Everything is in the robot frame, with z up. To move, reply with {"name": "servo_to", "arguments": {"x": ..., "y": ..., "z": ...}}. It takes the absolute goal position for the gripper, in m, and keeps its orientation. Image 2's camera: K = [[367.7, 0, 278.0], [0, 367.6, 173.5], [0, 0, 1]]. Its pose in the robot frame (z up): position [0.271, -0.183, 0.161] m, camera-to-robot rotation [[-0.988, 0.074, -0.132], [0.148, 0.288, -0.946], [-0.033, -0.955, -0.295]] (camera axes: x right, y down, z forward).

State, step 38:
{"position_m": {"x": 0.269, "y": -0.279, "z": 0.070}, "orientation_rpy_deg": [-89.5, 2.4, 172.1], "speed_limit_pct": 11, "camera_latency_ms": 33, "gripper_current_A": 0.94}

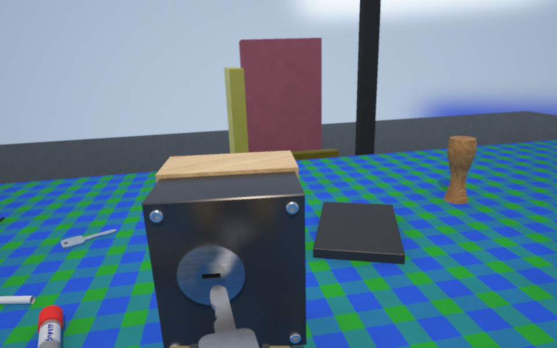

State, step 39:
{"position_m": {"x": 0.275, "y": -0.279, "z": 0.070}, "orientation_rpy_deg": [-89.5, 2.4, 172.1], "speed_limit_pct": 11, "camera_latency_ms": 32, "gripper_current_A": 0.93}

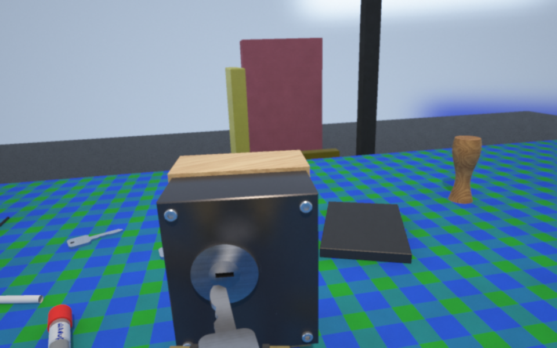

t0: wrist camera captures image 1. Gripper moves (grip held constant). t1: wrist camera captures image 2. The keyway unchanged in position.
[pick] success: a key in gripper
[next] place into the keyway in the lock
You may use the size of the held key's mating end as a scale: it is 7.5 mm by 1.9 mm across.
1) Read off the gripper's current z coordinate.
0.070

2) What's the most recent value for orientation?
[-89.5, 2.4, 172.1]
